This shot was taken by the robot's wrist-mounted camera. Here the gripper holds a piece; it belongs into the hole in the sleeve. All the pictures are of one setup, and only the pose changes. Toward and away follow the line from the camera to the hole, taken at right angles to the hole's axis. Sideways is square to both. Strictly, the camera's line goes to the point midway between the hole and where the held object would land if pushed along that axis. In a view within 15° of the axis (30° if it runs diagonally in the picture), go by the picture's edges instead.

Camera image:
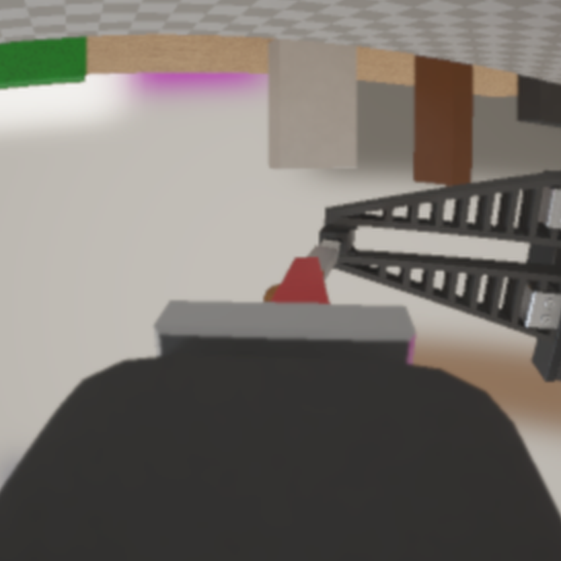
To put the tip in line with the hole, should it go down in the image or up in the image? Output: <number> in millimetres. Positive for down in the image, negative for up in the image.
0
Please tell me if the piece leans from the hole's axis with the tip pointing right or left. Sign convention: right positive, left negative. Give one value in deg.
0
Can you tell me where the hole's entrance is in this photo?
(333, 243)
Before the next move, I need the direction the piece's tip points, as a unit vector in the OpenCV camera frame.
[0.23, -0.37, 0.90]
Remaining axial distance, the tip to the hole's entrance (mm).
Unclear from this far: about 0 to 21 mm. A closer look would settle it.

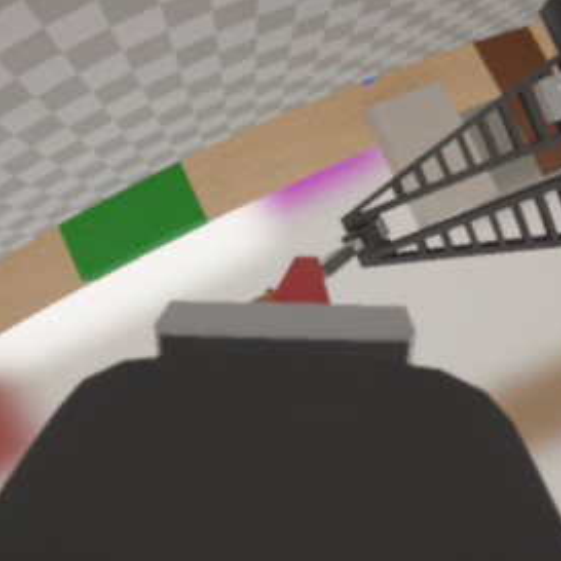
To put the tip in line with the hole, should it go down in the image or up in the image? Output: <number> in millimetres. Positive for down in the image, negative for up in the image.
0
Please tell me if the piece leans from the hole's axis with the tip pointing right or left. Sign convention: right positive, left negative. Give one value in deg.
0
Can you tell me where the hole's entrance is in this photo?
(357, 242)
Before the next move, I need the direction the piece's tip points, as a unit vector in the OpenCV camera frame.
[0.42, -0.37, 0.83]
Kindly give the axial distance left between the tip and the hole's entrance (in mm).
3

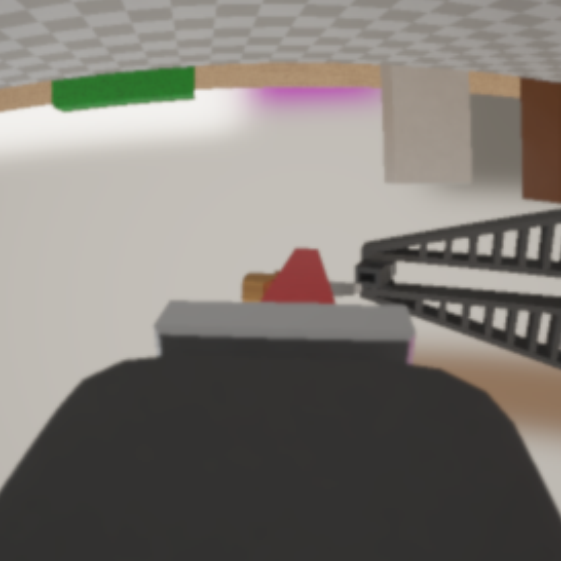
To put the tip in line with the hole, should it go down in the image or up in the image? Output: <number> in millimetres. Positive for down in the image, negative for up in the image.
-1
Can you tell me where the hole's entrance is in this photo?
(367, 277)
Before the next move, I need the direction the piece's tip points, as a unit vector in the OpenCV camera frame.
[0.42, -0.04, 0.91]
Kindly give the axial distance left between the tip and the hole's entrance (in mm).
12

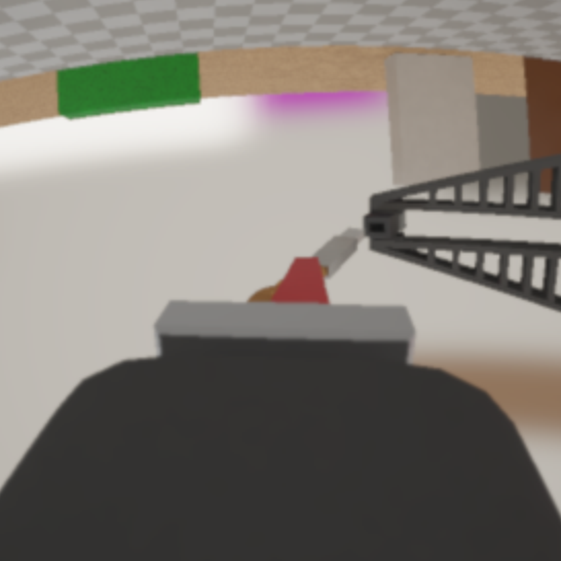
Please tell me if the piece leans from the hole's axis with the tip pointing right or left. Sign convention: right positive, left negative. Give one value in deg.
-1
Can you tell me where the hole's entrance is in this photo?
(376, 227)
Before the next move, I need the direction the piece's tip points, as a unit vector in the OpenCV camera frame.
[0.43, -0.46, 0.78]
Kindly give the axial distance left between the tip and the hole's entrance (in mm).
11

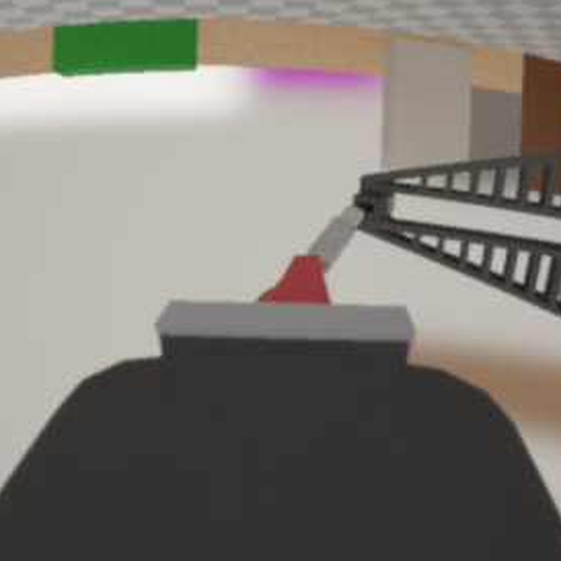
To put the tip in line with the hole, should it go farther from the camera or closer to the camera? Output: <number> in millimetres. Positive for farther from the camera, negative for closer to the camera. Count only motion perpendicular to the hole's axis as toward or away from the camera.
2
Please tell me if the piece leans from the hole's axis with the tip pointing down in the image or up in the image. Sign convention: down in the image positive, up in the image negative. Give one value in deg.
-14
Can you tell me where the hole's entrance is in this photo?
(365, 207)
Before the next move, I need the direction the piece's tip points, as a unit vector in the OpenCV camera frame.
[0.41, -0.60, 0.69]
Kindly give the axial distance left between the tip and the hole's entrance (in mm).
15

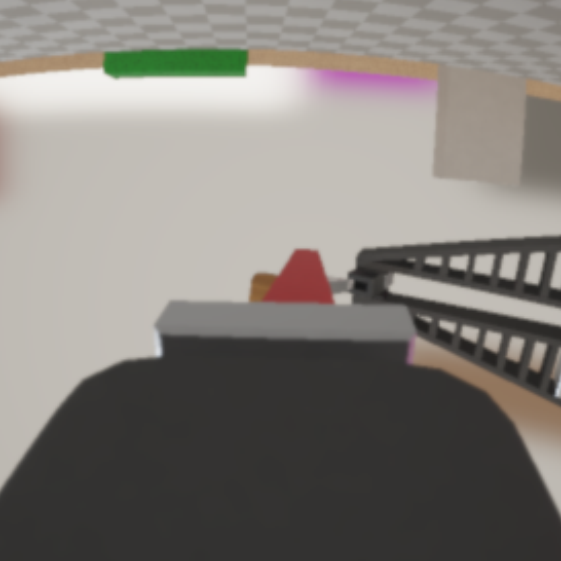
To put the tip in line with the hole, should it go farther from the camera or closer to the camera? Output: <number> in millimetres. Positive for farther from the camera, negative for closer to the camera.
-1
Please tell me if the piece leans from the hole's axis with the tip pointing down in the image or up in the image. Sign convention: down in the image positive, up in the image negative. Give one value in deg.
6
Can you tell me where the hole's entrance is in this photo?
(359, 286)
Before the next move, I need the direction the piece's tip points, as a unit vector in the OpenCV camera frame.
[0.34, -0.08, 0.94]
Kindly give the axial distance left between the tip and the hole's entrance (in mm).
7

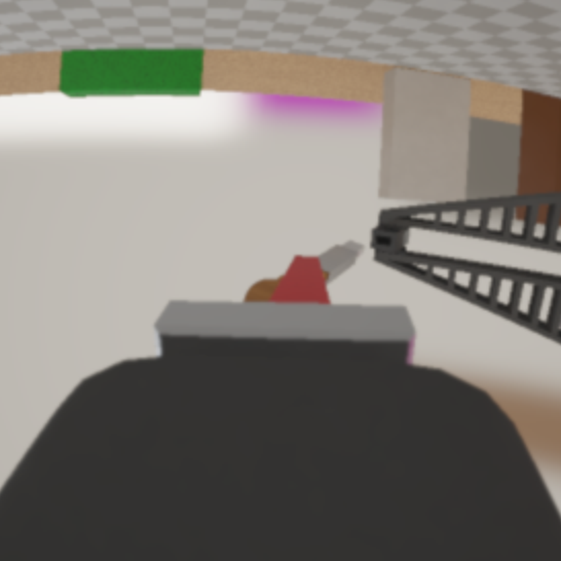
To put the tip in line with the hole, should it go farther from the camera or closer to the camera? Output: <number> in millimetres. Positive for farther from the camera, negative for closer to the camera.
-1
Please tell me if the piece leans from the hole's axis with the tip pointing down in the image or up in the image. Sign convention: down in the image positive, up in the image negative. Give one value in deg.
-3
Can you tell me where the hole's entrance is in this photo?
(383, 240)
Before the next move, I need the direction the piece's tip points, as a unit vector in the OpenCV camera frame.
[0.43, -0.34, 0.83]
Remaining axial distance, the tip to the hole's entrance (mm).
Unclear from this far: about 22 to 47 mm. A closer look would settle it.

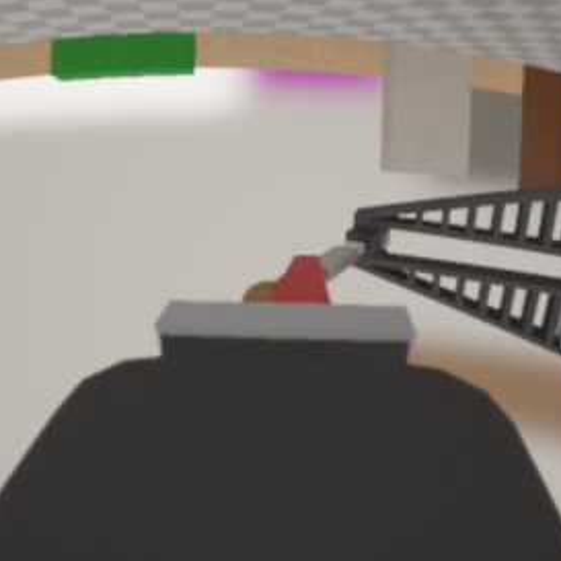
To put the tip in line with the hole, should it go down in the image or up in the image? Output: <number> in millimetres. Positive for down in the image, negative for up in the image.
0
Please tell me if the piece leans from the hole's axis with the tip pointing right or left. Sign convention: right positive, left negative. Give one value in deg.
0
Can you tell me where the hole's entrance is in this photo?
(359, 244)
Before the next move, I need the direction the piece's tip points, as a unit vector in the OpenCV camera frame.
[0.43, -0.34, 0.83]
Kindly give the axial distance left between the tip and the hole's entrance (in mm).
3
